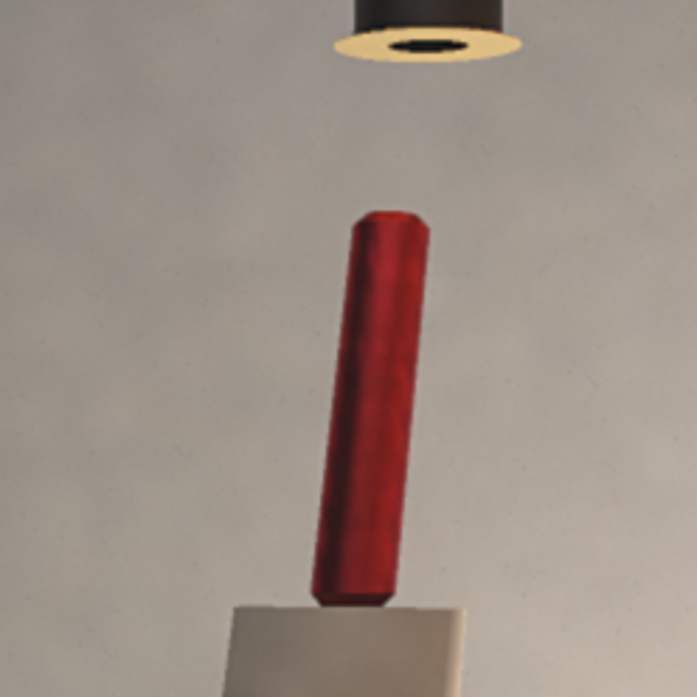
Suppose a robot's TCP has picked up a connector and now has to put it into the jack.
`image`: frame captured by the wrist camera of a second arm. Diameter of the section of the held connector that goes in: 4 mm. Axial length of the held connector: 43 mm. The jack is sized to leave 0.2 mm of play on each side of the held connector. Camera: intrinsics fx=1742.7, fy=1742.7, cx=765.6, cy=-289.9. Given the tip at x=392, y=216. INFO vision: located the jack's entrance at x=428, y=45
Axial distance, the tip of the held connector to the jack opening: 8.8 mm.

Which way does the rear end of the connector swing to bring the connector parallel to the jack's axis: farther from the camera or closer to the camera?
farther
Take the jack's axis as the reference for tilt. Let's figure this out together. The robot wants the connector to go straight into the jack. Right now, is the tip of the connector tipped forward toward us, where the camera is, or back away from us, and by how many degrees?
Back away from us, 6 degrees.
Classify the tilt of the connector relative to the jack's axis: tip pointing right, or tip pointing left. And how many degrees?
right, 4°
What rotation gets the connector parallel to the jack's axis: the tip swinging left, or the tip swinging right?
left
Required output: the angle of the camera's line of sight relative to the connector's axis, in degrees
79°
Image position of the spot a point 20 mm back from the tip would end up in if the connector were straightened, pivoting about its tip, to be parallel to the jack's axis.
x=380, y=651
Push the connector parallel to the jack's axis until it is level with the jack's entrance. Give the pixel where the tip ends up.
x=397, y=45
